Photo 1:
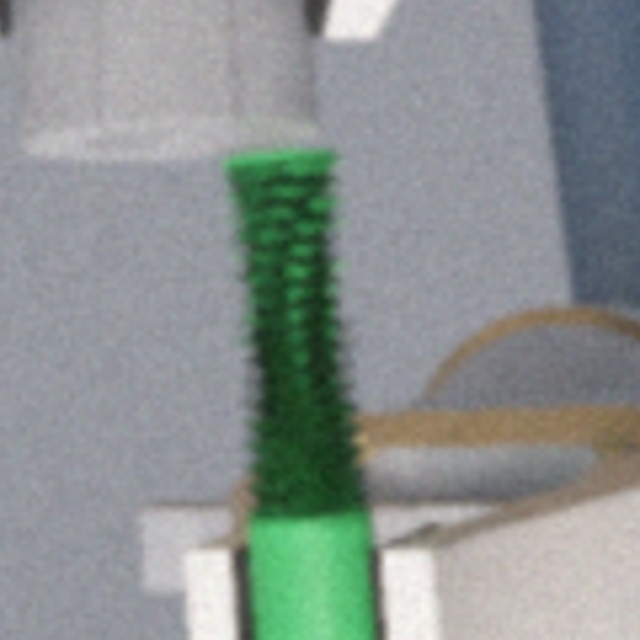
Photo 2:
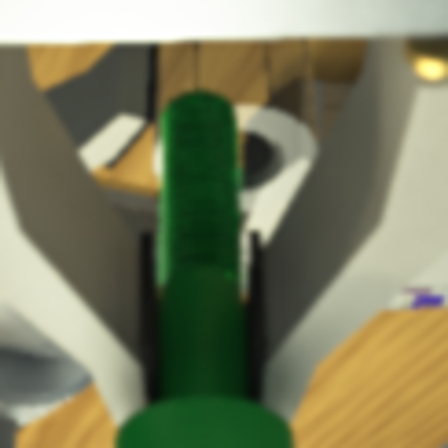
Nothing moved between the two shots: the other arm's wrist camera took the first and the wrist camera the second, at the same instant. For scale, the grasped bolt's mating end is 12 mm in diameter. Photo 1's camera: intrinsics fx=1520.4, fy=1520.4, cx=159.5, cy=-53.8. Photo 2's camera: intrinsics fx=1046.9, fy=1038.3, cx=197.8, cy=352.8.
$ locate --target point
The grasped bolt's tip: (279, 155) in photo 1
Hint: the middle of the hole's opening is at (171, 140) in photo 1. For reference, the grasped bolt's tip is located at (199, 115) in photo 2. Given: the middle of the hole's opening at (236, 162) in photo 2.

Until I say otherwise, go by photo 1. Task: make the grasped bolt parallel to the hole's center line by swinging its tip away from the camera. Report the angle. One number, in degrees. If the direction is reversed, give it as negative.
1
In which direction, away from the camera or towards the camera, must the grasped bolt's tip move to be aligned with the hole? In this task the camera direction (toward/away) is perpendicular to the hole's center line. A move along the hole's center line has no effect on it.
Towards
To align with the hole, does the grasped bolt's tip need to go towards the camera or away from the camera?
Towards
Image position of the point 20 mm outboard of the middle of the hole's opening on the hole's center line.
(183, 365)
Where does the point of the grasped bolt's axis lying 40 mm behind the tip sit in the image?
(316, 593)
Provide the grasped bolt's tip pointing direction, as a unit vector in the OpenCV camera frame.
[-0.07, -0.97, 0.23]
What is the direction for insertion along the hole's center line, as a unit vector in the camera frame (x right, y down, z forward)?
[-0.05, -0.96, 0.26]
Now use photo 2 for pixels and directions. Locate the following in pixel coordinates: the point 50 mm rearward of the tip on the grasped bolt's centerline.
(203, 396)
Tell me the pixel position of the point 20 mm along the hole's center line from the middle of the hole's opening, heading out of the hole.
(240, 261)
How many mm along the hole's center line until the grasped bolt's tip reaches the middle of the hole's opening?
0.8 mm
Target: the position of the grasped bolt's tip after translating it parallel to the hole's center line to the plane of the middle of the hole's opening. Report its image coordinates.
(199, 111)
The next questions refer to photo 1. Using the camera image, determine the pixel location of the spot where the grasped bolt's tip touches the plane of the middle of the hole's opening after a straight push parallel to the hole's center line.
(279, 147)
